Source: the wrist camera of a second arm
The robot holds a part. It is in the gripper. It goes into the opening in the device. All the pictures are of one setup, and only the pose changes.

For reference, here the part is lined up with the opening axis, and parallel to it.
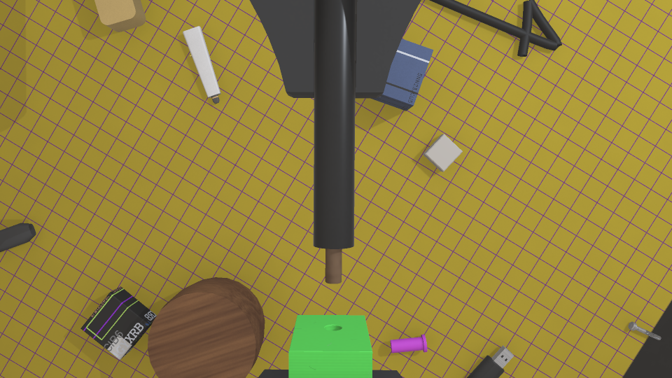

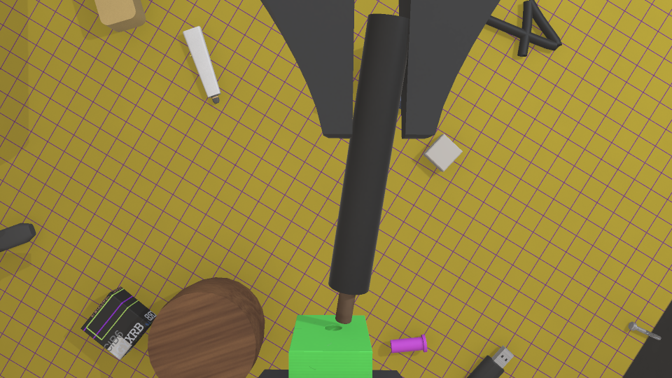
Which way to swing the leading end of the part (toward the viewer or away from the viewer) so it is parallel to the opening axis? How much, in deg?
Toward, 8.9°
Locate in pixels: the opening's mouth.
x=333, y=327
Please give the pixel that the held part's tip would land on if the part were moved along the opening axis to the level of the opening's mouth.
x=343, y=327

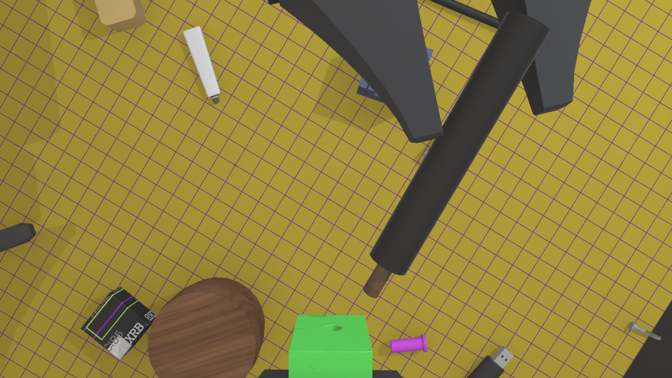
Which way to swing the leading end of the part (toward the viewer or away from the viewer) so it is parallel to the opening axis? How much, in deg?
Toward, 10.8°
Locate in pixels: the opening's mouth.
x=333, y=327
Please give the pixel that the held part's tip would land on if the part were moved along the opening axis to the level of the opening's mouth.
x=369, y=327

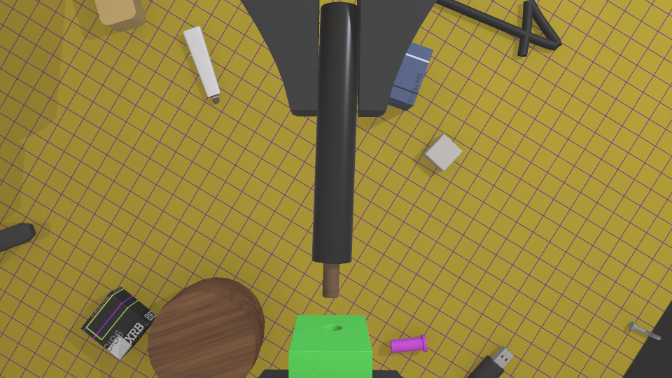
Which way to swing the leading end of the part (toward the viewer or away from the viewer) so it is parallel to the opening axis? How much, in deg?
Away, 1.8°
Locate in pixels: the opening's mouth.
x=333, y=327
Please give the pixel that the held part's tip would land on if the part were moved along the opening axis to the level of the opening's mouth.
x=330, y=325

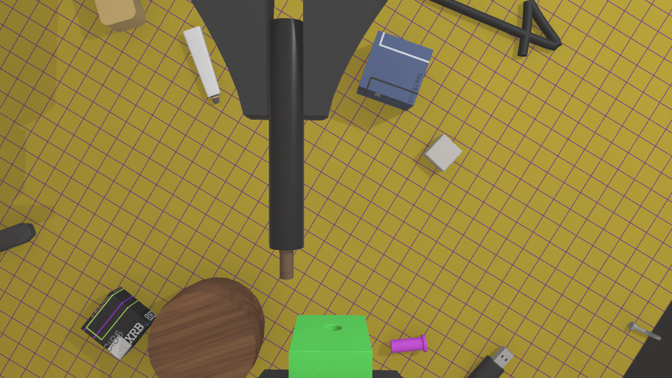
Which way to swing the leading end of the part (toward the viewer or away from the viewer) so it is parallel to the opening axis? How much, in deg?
Toward, 1.9°
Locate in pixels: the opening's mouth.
x=333, y=327
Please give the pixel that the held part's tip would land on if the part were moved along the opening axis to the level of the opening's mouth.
x=286, y=304

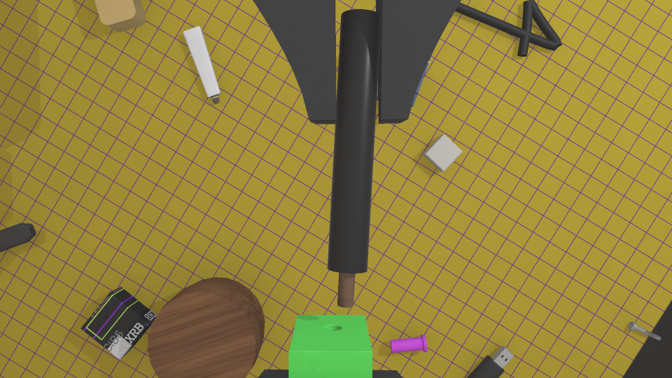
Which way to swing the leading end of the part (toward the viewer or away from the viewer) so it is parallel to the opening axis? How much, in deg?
Away, 1.4°
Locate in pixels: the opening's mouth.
x=333, y=327
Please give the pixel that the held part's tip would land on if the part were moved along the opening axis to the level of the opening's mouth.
x=345, y=326

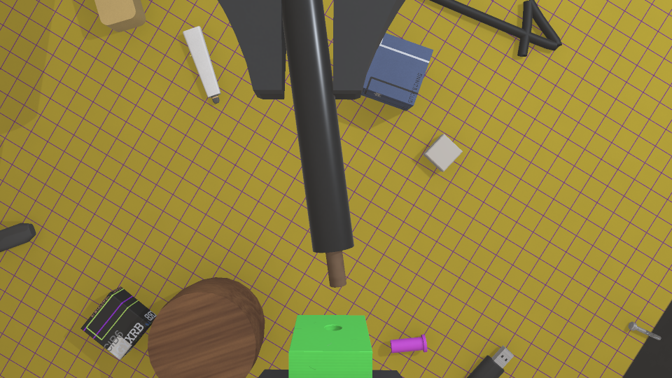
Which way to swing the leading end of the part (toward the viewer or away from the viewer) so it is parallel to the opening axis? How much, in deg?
Toward, 0.4°
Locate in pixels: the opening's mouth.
x=333, y=327
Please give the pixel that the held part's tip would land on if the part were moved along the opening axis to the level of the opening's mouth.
x=337, y=331

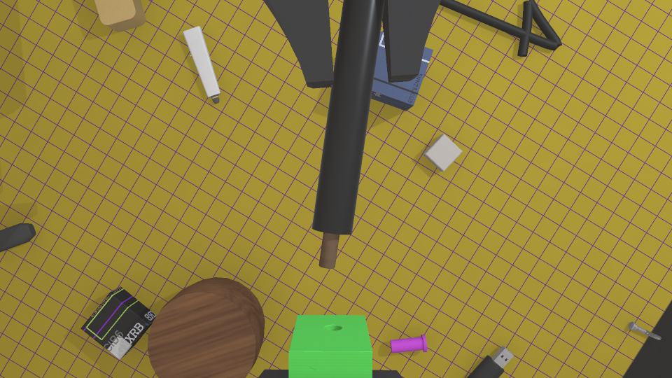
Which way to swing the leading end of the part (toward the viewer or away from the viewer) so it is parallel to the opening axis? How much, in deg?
Toward, 0.2°
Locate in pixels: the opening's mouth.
x=333, y=327
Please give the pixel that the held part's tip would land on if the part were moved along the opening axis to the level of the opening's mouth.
x=326, y=326
